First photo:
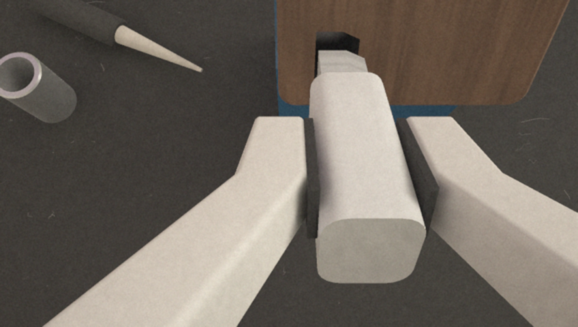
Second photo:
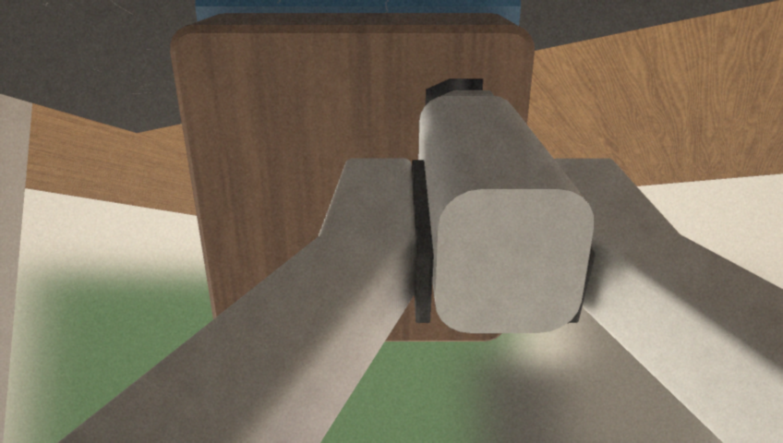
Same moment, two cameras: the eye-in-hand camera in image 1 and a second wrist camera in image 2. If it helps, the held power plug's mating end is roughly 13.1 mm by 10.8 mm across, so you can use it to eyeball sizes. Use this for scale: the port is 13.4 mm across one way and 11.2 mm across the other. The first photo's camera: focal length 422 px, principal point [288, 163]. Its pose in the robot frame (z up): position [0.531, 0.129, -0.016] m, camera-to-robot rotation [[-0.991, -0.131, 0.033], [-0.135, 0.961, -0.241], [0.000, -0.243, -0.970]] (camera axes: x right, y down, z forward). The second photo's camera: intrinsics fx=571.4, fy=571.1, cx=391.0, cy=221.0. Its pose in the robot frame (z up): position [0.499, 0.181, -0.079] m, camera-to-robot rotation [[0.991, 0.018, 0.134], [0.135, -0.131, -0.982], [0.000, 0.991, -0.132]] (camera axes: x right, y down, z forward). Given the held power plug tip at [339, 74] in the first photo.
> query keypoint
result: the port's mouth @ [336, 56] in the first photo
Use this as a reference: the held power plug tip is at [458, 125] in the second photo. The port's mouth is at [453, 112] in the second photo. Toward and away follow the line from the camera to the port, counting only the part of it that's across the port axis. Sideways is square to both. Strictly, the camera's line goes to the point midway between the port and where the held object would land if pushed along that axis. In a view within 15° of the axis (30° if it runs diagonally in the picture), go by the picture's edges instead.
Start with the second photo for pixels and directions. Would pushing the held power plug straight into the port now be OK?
Yes. It's lined up and straight, so guide it straight in.

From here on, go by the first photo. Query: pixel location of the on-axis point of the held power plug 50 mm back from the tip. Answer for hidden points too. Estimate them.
[367, 243]

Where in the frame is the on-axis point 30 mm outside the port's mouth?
[348, 127]

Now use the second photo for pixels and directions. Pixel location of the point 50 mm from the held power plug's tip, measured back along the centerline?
[508, 256]

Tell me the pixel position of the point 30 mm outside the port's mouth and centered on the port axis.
[472, 163]

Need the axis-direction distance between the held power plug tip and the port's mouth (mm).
9.3 mm

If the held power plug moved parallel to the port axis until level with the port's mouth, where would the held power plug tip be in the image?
[453, 112]

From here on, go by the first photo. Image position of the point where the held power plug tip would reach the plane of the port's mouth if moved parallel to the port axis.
[336, 55]

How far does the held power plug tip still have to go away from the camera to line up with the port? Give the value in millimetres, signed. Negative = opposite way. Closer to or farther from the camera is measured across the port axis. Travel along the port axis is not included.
0.0
